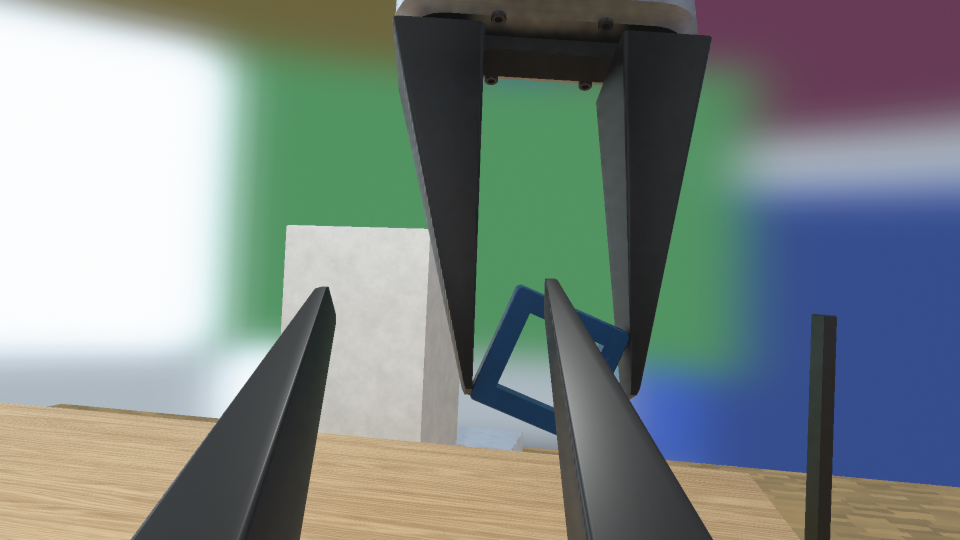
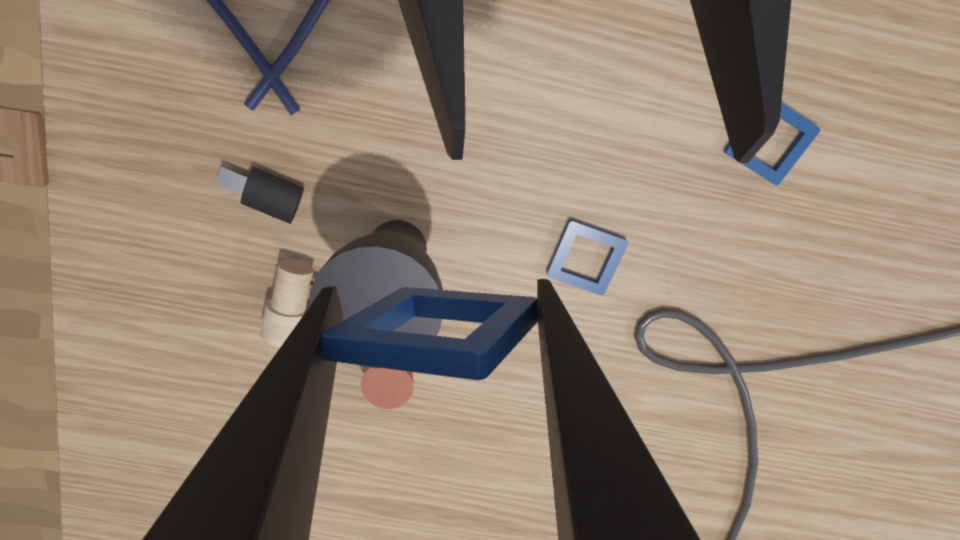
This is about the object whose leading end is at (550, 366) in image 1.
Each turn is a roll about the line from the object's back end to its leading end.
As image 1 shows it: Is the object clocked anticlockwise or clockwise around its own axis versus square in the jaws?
clockwise
